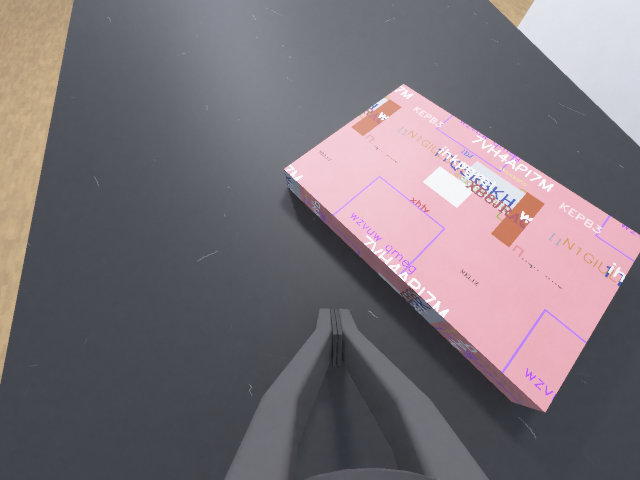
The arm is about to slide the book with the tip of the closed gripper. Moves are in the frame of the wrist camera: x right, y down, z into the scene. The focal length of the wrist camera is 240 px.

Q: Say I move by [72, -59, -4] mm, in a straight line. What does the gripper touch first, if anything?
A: The book
